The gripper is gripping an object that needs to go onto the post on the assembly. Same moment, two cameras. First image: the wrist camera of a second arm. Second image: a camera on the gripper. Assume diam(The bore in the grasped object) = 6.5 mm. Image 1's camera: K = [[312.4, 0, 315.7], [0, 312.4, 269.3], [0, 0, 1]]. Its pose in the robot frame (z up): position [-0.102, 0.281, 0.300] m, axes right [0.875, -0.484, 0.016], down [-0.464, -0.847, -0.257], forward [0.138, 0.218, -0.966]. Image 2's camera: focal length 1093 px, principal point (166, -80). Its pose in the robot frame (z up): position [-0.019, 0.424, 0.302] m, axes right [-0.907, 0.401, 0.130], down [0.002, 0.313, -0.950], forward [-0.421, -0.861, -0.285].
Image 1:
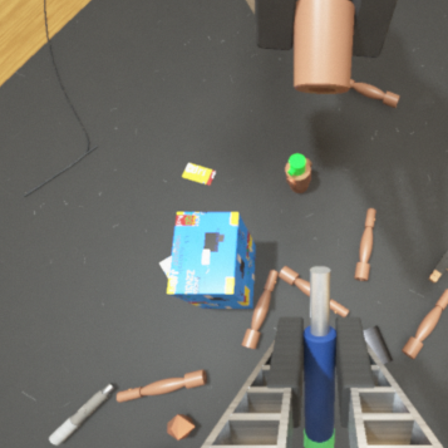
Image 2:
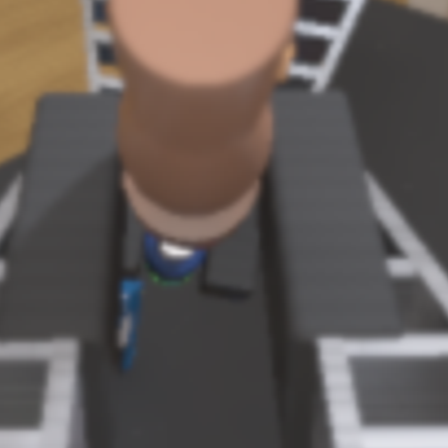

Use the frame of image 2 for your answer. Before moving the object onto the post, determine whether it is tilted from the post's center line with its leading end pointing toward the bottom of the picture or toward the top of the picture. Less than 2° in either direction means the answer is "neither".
neither
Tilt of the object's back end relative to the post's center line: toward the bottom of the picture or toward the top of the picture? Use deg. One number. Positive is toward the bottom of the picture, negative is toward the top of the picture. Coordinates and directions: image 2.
0
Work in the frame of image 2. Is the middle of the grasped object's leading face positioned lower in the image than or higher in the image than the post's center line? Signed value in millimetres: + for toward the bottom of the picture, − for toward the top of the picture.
-2
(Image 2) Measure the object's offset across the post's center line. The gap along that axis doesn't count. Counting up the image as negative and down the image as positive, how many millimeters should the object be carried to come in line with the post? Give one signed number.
+2 mm
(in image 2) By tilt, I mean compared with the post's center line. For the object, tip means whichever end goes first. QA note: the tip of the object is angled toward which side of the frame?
Right
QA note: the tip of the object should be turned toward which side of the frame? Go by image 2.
Left
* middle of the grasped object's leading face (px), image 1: (321, 89)
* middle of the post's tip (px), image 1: (320, 270)
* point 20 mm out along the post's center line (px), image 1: (320, 200)
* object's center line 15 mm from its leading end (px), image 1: (324, 10)
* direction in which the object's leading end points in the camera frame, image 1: [-0.03, 0.93, 0.37]
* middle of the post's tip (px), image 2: (179, 233)
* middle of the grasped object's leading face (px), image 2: (190, 188)
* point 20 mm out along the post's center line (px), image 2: (182, 223)
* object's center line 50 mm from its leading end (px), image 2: (196, 99)
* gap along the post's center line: 46 mm
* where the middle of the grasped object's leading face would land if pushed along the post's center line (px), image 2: (179, 222)
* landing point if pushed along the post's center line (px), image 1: (320, 272)
